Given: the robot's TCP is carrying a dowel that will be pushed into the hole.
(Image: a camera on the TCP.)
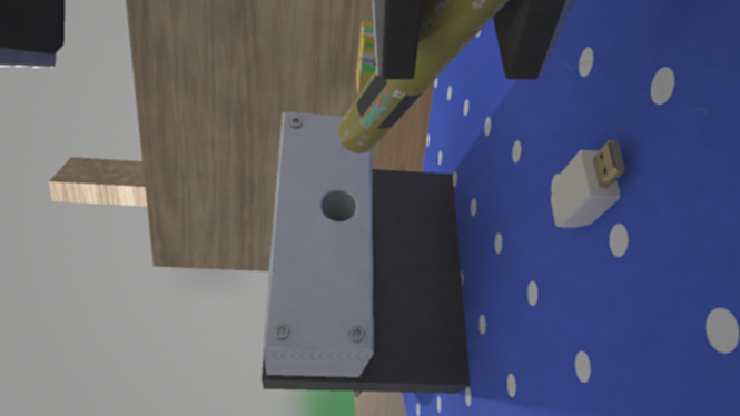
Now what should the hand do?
Tilt the dowel's back end 12.5° to the left and 9.6° away from the viewer, pivoting on its tip. Move the dowel 1.7 mm to the left and 2.1 mm toward the viewer. Then slide it straight in.
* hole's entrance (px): [338, 205]
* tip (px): [357, 134]
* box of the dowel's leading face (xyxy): [337, 114, 377, 153]
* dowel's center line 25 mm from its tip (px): [387, 96]
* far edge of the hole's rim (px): [341, 190]
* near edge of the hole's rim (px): [335, 220]
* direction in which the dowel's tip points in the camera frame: [-0.29, 0.26, 0.92]
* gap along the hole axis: 42.2 mm
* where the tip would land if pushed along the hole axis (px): [344, 201]
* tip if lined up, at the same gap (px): [350, 138]
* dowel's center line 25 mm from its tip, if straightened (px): [368, 77]
